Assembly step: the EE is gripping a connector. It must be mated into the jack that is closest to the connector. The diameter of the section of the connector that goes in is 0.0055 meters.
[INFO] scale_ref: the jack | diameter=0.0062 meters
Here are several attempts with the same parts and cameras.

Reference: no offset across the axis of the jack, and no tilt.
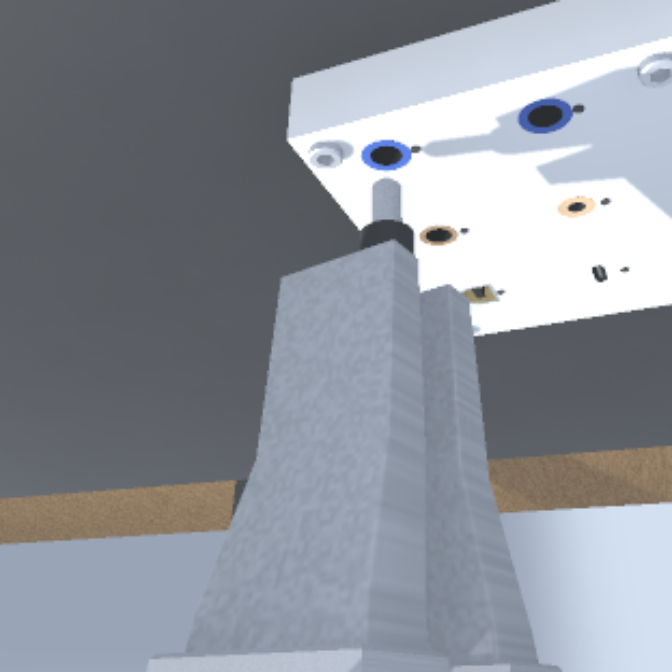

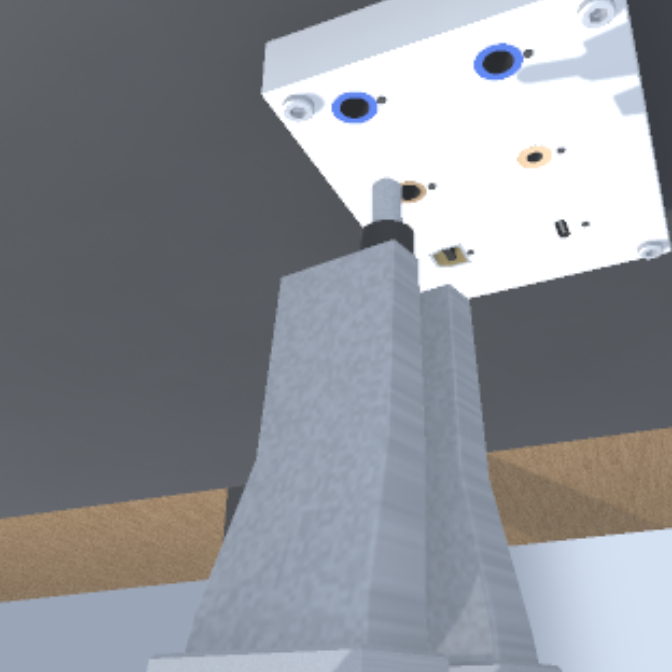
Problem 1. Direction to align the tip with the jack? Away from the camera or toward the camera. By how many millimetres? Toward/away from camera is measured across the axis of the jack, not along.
away, 2 mm

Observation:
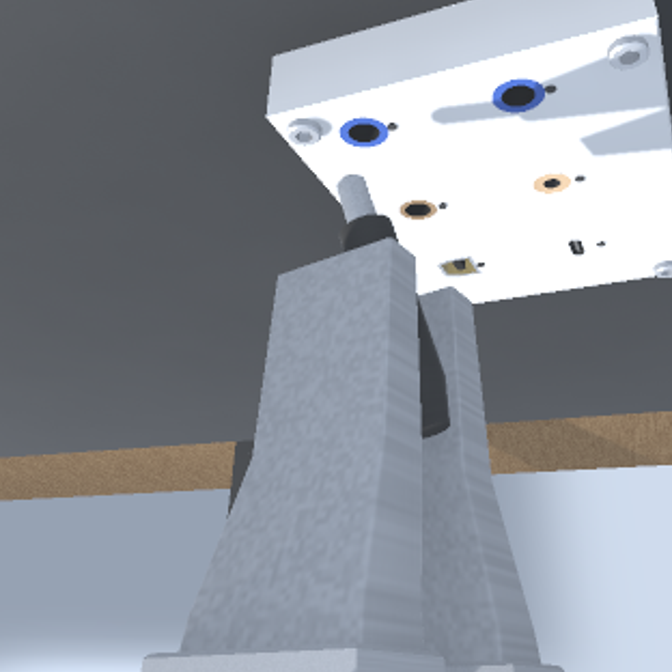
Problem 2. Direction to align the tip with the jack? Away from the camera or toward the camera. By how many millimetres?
away, 2 mm

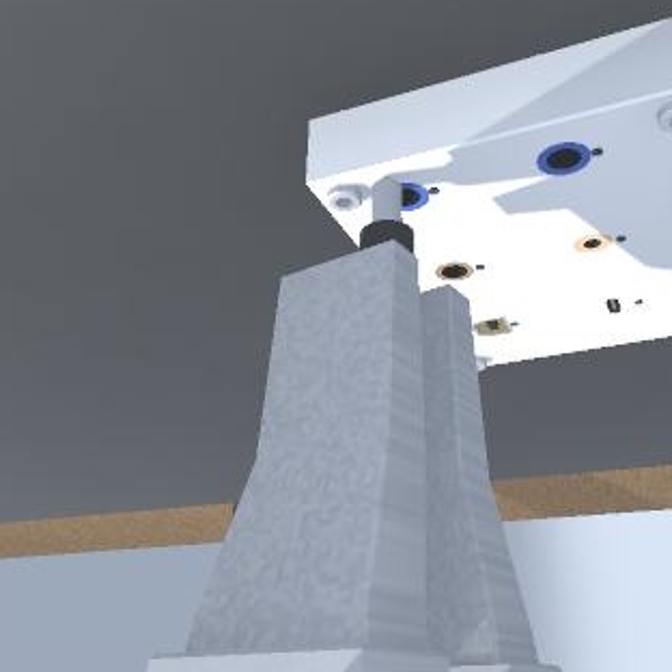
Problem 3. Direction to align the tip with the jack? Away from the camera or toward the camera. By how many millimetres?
away, 5 mm

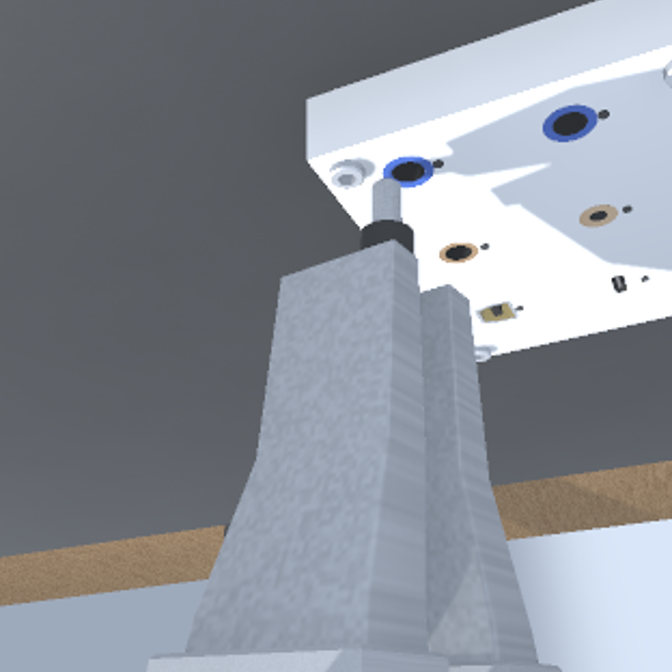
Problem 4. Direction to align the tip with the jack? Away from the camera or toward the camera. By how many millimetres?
0 mm

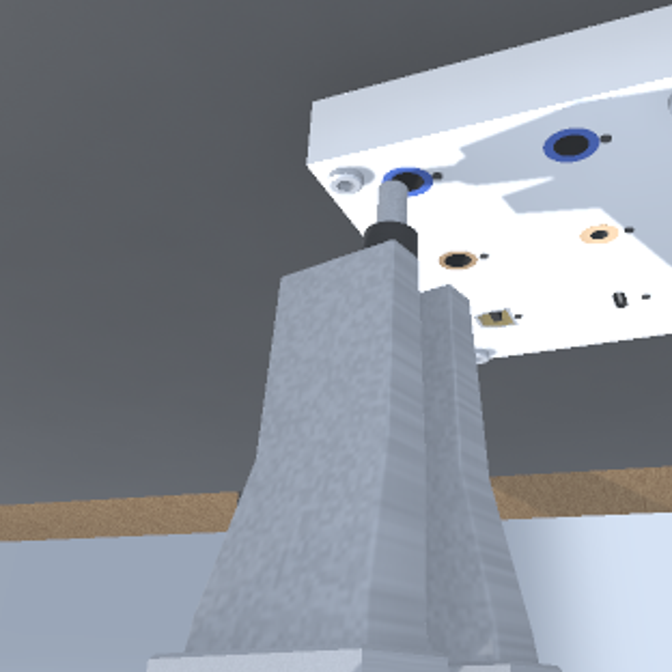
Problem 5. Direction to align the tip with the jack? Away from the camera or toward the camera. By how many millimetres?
0 mm

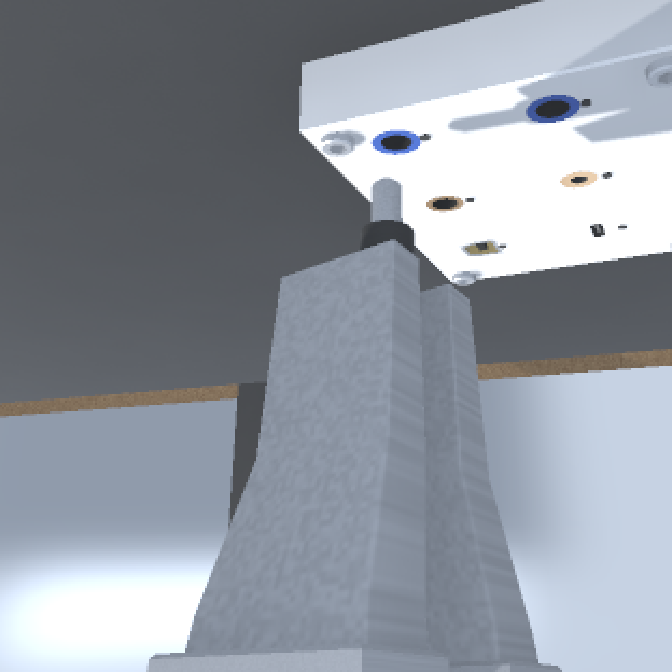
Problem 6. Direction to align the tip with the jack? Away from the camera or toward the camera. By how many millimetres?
away, 3 mm

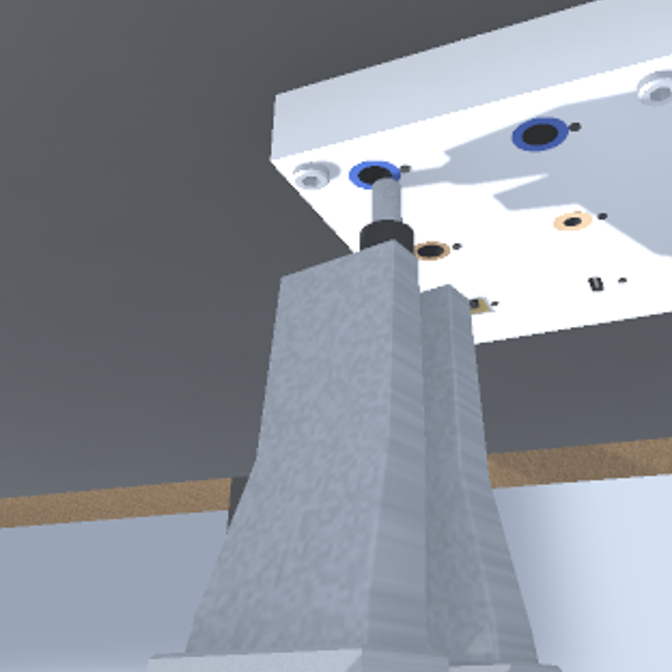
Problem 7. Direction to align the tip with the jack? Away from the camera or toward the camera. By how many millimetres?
toward, 3 mm
